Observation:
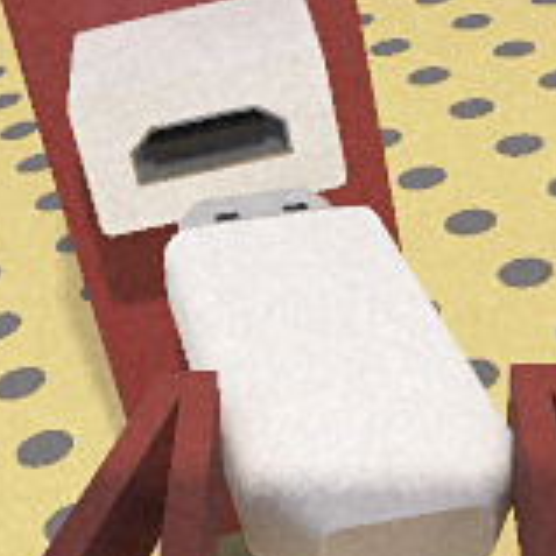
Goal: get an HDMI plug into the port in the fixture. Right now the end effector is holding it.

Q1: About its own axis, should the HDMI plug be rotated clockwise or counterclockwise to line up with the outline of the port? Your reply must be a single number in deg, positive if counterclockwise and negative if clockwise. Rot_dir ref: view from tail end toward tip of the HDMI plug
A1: 9
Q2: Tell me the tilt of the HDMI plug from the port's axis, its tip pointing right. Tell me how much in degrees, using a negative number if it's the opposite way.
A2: -7
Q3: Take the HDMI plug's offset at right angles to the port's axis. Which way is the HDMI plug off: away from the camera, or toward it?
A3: away
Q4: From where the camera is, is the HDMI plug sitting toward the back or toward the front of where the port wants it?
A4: back
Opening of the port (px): (209, 142)
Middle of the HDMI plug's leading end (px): (253, 214)
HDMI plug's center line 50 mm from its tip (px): (407, 548)
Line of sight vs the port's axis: 25°
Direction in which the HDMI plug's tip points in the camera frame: [-0.20, -0.52, 0.83]
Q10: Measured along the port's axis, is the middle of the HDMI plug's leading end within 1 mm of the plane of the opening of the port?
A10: No
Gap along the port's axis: 9.9 mm
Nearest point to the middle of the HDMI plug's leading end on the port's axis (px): (215, 188)
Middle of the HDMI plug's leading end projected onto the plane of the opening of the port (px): (245, 167)
